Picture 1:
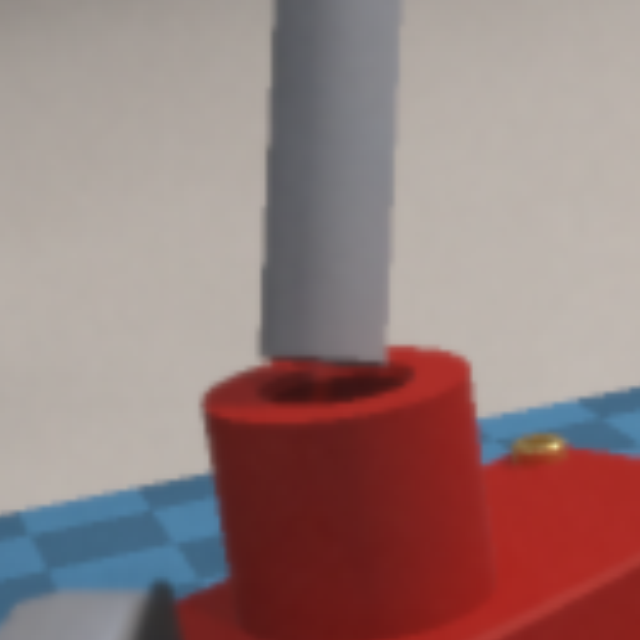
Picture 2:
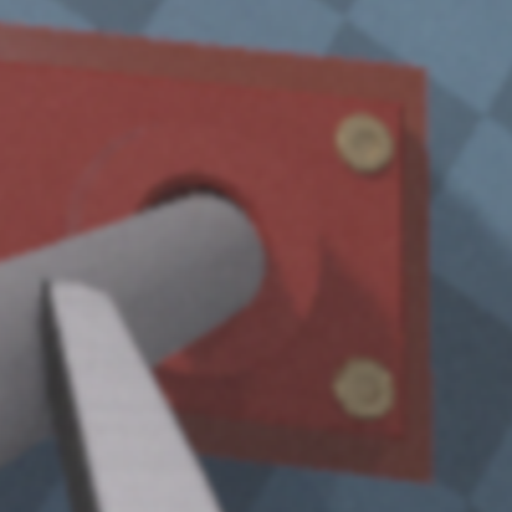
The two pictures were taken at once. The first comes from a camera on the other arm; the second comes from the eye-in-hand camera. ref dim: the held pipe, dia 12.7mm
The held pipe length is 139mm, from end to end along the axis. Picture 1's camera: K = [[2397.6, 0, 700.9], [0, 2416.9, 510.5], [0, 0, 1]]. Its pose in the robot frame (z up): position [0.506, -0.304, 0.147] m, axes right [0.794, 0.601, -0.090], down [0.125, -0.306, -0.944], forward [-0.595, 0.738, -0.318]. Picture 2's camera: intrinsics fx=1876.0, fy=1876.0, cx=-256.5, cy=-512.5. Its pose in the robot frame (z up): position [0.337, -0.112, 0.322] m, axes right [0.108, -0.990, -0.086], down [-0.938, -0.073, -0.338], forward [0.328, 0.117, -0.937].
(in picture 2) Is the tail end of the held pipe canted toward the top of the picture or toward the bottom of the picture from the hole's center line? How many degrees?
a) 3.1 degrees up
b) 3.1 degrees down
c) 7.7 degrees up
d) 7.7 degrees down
b
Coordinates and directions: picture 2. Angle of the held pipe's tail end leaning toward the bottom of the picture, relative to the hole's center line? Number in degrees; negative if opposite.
3.1
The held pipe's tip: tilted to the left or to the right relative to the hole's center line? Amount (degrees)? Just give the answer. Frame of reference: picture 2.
right, 19.9 degrees
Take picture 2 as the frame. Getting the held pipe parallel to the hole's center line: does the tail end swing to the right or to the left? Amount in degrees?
right, 19.9 degrees
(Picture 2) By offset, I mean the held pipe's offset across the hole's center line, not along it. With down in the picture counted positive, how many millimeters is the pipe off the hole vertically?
1.0 mm
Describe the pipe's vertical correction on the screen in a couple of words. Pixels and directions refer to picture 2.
Move it up
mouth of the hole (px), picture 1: (336, 382)
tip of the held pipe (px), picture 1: (322, 361)
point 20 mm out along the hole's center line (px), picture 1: (308, 184)
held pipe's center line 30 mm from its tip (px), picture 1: (335, 59)
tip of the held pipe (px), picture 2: (207, 256)
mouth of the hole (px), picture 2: (199, 246)
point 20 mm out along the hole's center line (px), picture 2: (225, 253)
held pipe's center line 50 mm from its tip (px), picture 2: (93, 311)
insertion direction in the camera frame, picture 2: [0.09, 0.34, 0.94]
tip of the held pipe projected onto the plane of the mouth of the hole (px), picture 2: (204, 255)
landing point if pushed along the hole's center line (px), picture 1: (325, 383)
